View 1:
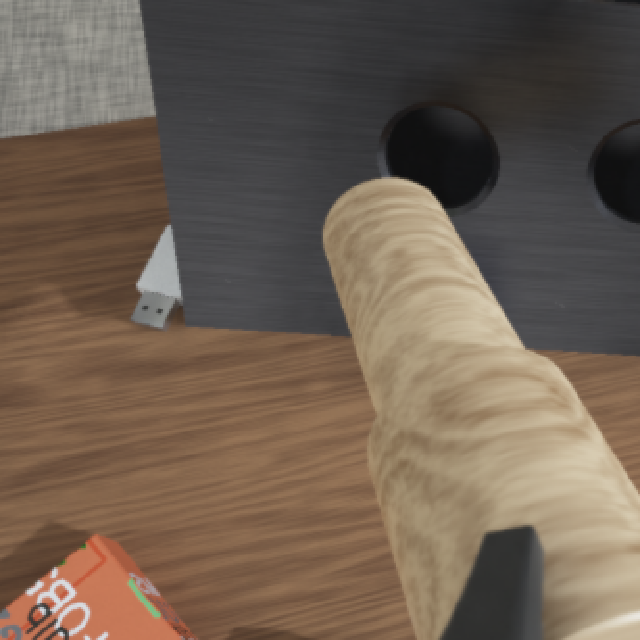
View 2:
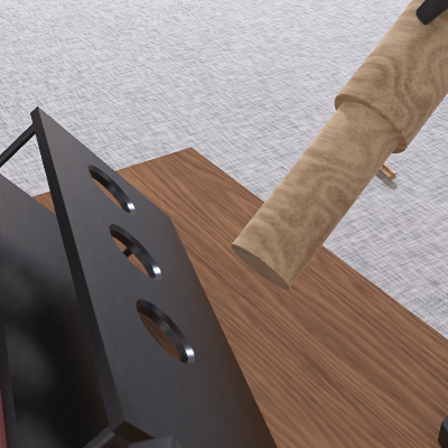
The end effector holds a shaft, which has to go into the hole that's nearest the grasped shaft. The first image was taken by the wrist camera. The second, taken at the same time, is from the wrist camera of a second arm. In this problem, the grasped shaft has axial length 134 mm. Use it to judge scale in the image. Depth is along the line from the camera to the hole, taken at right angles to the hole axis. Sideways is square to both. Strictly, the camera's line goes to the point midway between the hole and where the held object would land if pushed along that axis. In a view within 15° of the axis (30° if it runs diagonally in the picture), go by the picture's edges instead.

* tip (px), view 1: (386, 234)
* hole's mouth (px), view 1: (438, 161)
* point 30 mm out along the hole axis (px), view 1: (421, 198)
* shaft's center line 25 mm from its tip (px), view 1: (409, 285)
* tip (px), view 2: (259, 267)
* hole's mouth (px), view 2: (165, 331)
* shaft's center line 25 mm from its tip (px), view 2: (296, 219)
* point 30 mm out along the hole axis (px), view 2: (218, 285)
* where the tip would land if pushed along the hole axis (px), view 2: (173, 342)
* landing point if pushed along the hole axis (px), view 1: (419, 168)
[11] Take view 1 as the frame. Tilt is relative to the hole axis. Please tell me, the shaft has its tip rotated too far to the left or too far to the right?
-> Too far to the left.
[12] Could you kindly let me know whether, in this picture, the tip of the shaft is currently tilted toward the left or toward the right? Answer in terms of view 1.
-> The tip is tilted toward the left.
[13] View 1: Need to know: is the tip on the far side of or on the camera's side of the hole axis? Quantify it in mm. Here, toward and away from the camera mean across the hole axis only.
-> 4.7 mm to the far side
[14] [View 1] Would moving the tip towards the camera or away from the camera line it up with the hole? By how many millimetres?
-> 4.7 mm towards
